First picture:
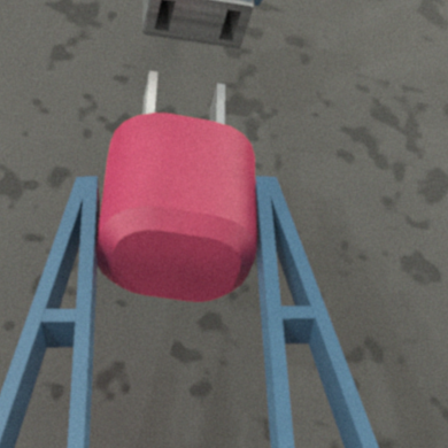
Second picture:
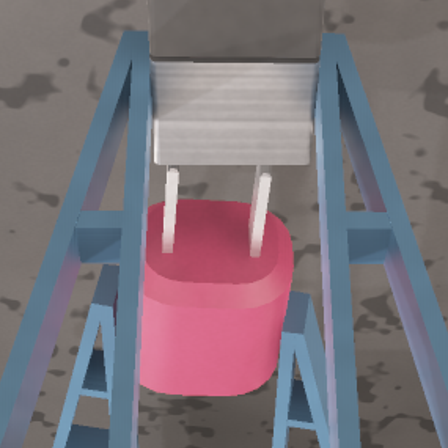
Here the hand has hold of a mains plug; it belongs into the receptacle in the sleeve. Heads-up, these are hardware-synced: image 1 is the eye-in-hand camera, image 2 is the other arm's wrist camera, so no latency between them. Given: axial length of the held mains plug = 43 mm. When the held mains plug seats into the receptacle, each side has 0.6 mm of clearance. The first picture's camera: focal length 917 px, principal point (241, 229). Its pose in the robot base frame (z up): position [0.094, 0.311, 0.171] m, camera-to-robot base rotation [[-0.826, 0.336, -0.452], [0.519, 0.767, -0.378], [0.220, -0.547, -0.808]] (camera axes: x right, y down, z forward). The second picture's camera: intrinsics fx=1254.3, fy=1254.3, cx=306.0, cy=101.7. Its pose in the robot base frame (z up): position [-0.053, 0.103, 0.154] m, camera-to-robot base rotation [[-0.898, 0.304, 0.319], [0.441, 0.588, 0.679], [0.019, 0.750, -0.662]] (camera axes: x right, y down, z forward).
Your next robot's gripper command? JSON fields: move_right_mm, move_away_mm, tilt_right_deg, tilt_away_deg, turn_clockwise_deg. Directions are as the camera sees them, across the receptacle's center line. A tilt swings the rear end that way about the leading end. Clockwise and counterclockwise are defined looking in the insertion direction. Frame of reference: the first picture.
{"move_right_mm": 2.9, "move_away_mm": -6.1, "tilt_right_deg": 3, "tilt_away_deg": 5, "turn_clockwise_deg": 0}
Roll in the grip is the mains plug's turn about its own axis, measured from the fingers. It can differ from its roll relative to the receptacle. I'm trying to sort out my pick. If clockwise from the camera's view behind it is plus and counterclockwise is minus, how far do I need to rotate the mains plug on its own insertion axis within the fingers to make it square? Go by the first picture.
-10°
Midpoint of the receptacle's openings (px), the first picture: (197, 20)
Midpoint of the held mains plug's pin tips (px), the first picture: (184, 89)
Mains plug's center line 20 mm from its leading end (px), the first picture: (180, 163)
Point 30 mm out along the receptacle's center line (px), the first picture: (202, 138)
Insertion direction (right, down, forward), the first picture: [-0.05, -0.81, 0.59]
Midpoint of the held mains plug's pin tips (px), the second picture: (220, 156)
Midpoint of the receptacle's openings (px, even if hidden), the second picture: (232, 132)
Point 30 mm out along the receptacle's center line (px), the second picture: (229, 272)
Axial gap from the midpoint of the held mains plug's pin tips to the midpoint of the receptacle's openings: 12.1 mm
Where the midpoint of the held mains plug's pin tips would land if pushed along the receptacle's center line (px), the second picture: (220, 95)
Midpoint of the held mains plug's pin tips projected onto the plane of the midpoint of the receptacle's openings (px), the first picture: (183, 44)
